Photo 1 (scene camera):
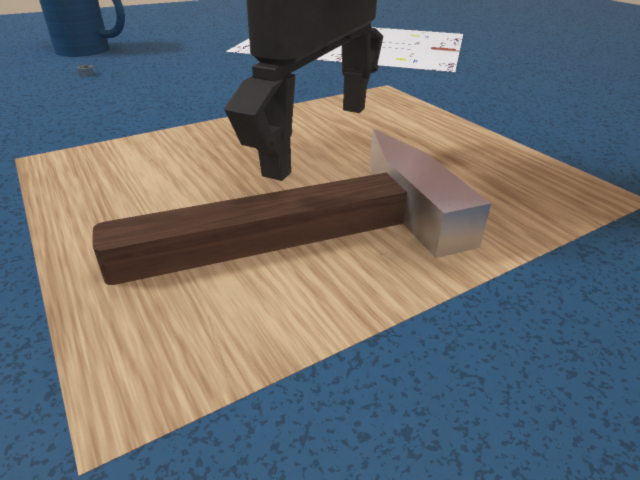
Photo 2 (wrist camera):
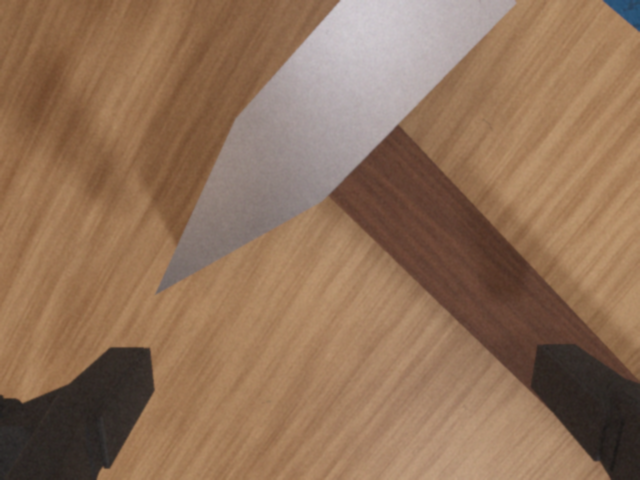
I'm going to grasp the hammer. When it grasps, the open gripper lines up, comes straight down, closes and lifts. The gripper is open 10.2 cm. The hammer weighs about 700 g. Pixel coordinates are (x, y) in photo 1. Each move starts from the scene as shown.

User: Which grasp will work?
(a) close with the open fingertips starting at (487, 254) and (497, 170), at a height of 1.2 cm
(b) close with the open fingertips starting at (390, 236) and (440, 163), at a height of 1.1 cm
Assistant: (b)
